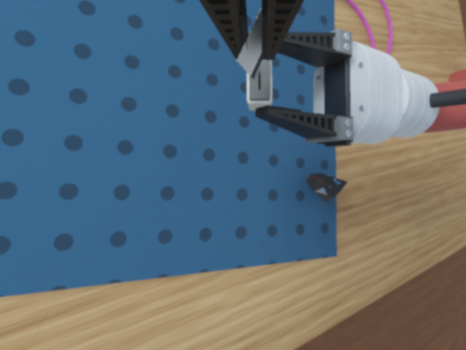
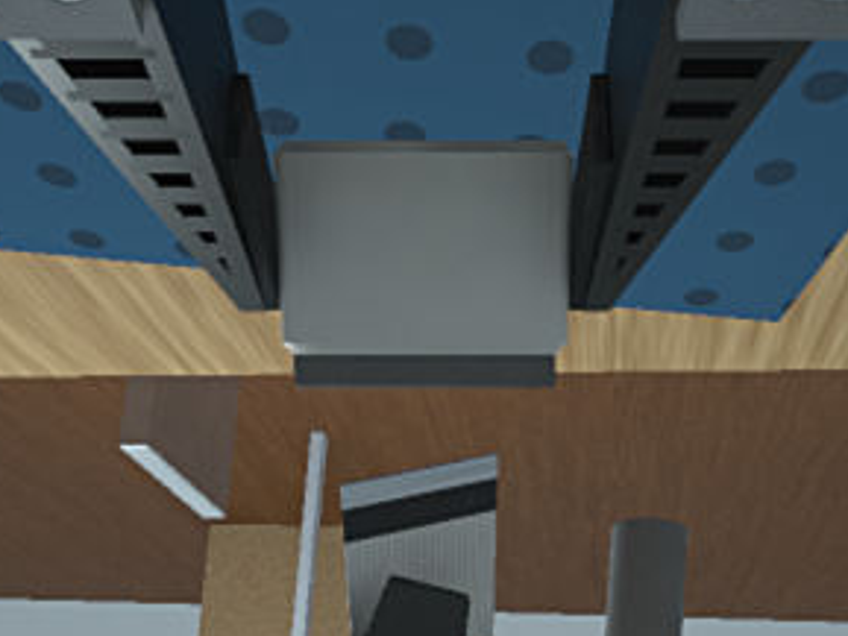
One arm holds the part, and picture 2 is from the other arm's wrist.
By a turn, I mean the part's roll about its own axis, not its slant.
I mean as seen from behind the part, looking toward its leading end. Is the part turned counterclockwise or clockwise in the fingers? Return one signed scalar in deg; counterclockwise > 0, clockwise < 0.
-26
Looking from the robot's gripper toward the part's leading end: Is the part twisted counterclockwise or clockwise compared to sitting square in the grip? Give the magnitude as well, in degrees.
clockwise, 26 deg
